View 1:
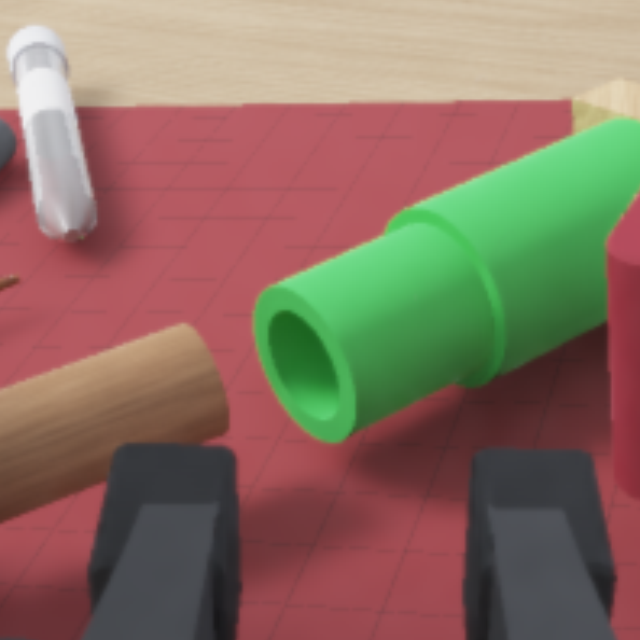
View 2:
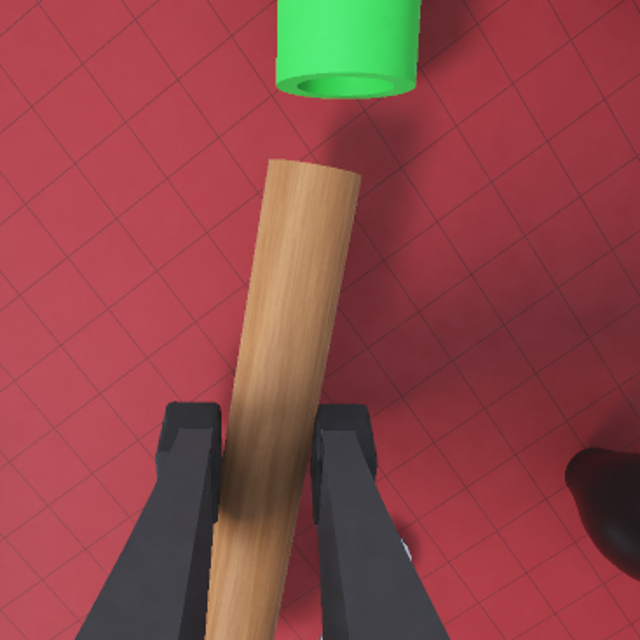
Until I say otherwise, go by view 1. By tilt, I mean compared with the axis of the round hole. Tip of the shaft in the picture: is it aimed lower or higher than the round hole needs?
lower

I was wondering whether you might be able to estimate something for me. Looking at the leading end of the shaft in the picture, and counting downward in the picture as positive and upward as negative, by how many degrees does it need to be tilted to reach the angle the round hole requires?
-4°

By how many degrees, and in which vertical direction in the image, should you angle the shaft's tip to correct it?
4° up

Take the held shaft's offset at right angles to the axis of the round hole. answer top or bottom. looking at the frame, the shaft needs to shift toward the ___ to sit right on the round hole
bottom

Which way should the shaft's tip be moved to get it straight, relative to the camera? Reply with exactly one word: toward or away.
away

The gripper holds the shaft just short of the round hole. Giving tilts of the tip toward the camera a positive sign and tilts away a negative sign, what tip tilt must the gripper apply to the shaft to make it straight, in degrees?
-8°

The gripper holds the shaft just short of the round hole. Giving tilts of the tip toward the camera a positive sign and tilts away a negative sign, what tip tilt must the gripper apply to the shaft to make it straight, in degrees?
-8°

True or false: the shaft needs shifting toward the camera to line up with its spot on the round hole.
True

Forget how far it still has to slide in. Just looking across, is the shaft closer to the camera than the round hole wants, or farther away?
farther away
